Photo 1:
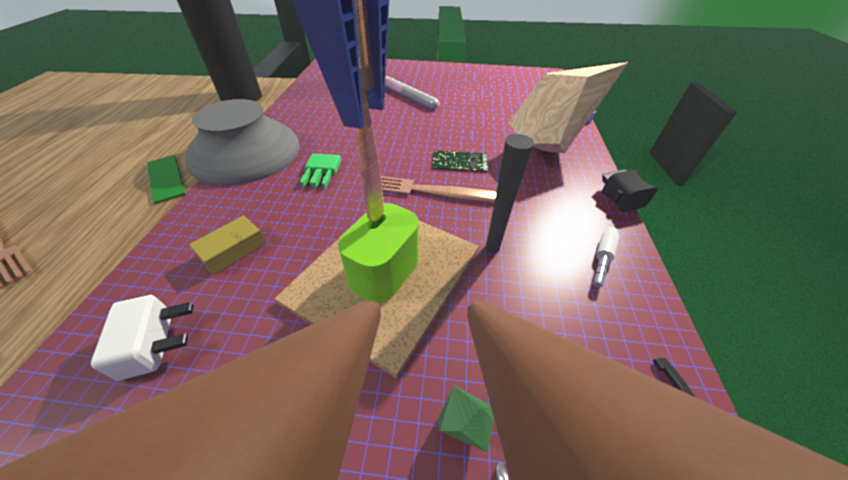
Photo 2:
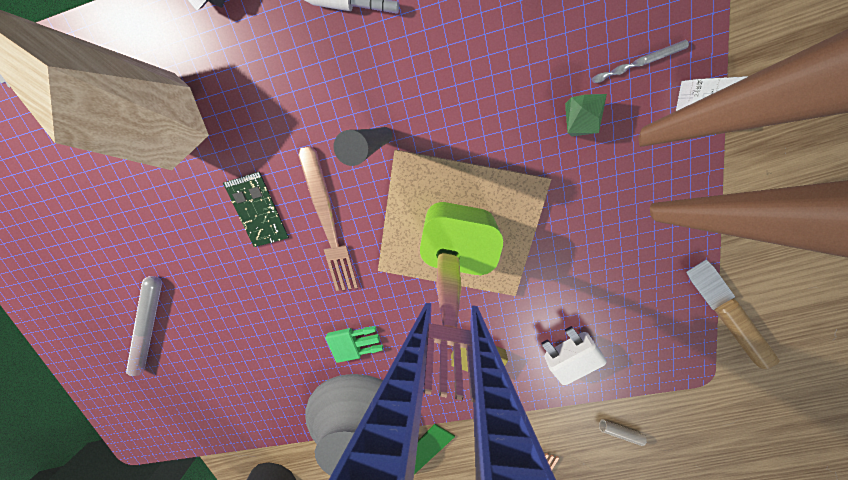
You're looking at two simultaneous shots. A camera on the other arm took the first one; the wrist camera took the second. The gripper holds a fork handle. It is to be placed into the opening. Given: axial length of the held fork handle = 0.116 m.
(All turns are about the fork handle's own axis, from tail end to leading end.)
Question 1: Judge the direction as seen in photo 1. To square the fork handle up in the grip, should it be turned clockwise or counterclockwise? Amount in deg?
9° counterclockwise

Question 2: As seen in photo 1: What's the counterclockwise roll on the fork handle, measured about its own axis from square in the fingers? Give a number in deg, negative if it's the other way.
-9

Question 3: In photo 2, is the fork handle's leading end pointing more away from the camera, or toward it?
Away

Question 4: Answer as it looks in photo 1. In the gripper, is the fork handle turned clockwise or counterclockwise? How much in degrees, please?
9° clockwise

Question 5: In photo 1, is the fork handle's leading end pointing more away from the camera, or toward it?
Away
